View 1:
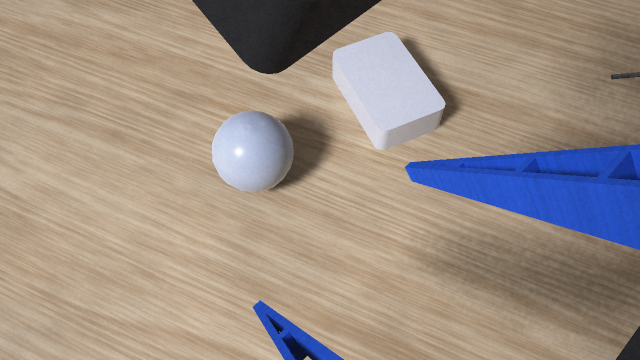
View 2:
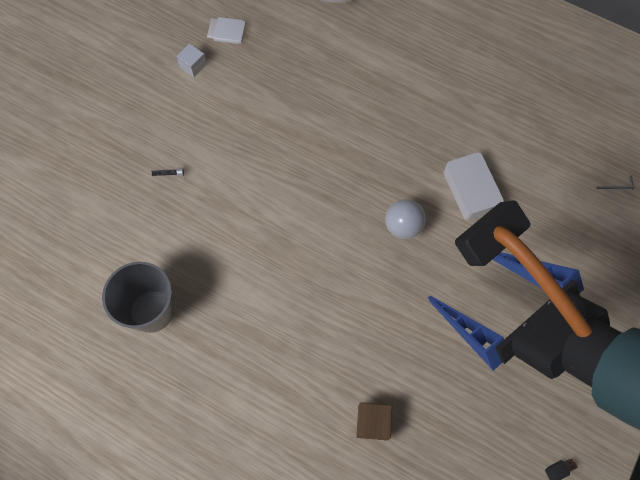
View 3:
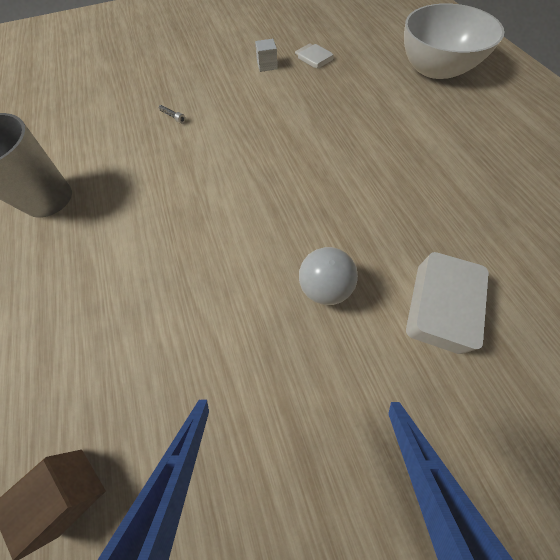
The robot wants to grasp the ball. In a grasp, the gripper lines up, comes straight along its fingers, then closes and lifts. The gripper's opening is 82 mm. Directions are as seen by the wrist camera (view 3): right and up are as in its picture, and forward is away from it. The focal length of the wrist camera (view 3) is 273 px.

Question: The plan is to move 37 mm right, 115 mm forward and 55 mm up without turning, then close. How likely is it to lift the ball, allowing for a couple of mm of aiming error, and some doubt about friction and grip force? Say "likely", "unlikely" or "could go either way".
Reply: likely

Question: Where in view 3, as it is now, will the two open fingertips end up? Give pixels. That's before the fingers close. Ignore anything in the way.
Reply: (284, 282) and (378, 282)

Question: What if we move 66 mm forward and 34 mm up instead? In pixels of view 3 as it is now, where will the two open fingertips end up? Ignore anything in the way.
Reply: (233, 313) and (351, 314)

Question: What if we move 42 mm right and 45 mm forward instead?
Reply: (294, 372) and (428, 373)

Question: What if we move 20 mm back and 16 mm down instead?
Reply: (194, 471) and (410, 476)

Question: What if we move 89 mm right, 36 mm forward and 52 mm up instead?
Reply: (374, 289) and (517, 289)

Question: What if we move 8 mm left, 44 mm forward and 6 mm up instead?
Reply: (213, 363) and (347, 364)

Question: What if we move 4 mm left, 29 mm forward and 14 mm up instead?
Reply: (215, 357) and (361, 358)

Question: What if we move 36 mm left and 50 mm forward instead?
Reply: (172, 370) and (300, 371)

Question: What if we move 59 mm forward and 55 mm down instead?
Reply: (231, 447) and (354, 450)
